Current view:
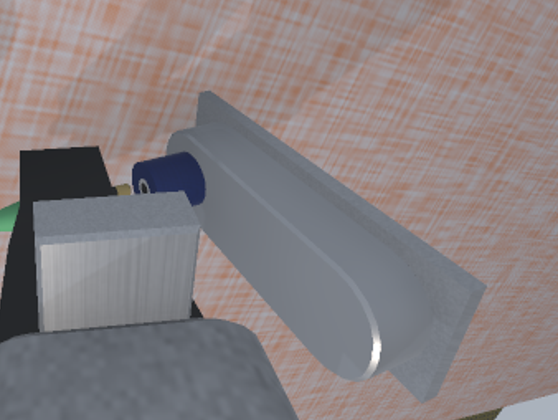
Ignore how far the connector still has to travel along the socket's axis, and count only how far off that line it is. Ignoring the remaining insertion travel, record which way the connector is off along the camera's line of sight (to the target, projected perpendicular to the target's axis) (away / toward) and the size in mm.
Toward, 2.9 mm
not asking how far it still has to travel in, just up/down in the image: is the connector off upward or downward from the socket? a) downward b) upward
b
